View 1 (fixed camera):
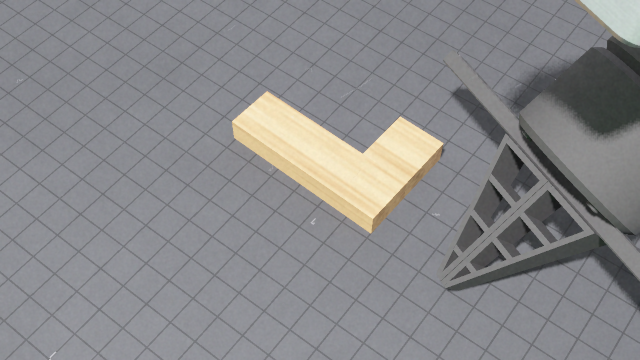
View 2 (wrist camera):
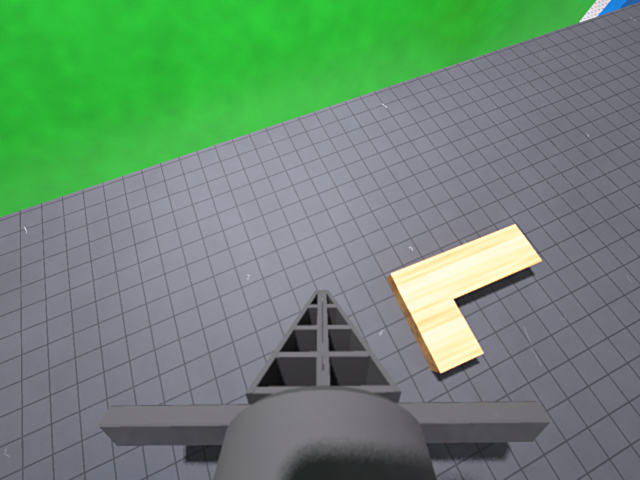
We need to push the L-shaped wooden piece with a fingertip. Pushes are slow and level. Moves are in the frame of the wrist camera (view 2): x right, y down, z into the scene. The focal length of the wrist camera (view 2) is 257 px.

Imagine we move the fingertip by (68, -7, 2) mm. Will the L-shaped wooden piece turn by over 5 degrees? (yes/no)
no

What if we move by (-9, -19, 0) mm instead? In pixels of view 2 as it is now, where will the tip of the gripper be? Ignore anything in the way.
(304, 262)

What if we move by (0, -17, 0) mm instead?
(322, 265)
